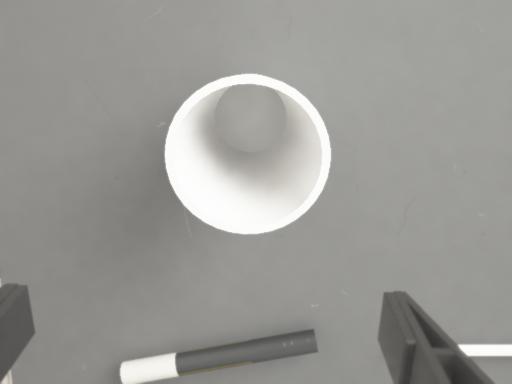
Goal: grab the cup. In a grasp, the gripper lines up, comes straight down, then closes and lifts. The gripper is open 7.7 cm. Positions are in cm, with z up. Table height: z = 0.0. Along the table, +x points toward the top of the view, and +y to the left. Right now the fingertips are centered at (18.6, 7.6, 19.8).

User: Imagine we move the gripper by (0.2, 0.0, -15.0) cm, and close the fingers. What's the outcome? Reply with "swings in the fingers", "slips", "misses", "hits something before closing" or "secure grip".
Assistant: hits something before closing

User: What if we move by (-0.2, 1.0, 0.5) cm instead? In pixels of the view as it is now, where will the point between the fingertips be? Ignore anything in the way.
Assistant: (159, 332)

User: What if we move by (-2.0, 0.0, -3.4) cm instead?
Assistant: (220, 301)

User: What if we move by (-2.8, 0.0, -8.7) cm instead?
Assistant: (229, 245)

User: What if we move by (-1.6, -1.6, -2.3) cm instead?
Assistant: (274, 312)
